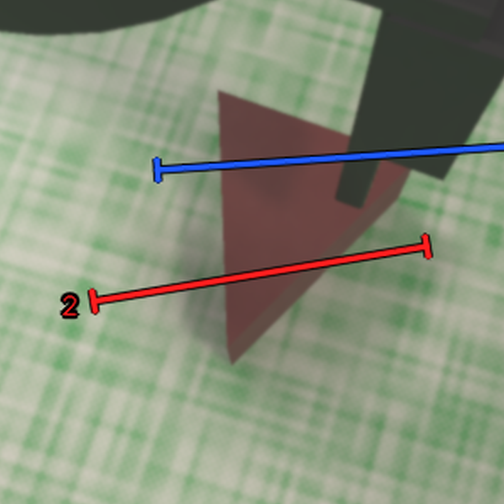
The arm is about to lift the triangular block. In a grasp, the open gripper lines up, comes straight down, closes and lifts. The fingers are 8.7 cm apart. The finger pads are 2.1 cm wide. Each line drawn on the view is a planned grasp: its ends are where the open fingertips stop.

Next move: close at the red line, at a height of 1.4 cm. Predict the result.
It's held firmly, and lifts cleanly.
